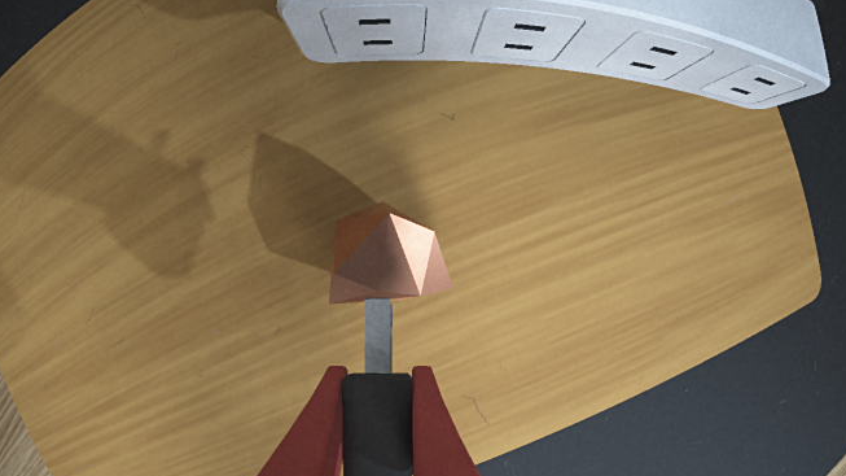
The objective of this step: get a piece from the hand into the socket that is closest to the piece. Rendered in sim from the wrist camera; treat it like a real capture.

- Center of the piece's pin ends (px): (379,301)
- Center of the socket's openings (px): (376,32)
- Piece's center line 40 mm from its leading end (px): (379,455)
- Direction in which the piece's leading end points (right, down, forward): [0.00, -1.00, 0.02]
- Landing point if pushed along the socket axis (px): (378,41)
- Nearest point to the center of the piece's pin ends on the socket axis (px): (377,303)

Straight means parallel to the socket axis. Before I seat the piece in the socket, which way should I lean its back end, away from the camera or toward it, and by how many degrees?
Away from the camera, by 14 degrees.

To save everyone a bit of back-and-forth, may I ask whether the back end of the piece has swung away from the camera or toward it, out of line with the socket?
Toward

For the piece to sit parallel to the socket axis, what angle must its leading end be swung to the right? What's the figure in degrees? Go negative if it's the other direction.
-1

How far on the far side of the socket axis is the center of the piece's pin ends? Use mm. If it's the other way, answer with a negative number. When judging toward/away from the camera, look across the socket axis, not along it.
5.4

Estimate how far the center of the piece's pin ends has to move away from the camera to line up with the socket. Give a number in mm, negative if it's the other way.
-5.4

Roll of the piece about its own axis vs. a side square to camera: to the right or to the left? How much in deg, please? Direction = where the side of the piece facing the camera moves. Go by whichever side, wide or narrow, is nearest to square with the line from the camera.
Left, 3°
